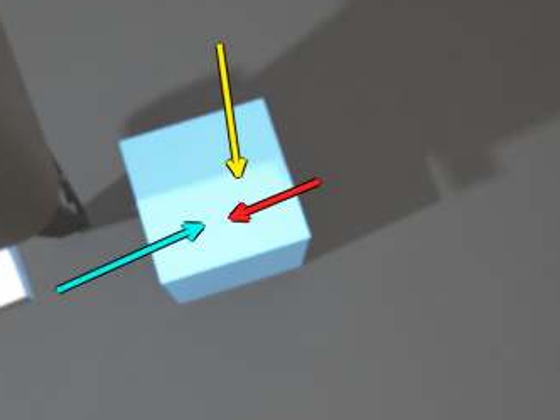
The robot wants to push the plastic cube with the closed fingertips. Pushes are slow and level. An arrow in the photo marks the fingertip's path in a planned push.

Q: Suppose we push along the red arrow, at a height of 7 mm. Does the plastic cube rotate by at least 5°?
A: No
